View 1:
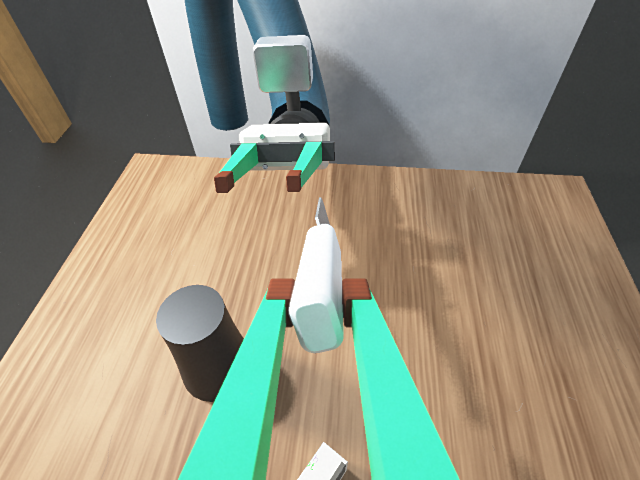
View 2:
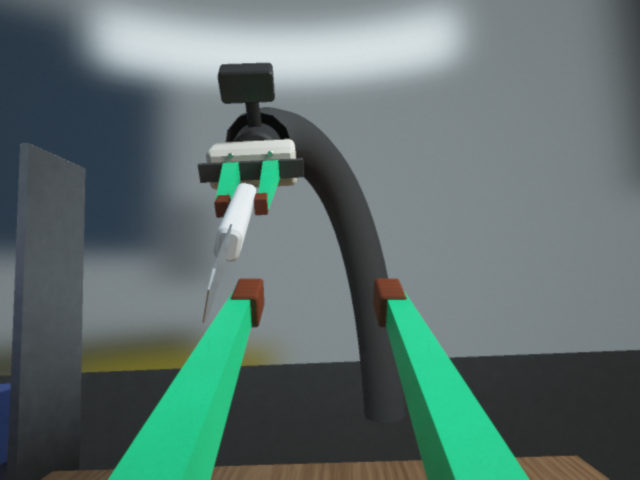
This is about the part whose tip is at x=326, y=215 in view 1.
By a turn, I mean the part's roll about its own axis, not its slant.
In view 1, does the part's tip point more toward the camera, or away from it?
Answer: away

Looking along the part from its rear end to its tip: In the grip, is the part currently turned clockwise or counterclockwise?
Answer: counterclockwise
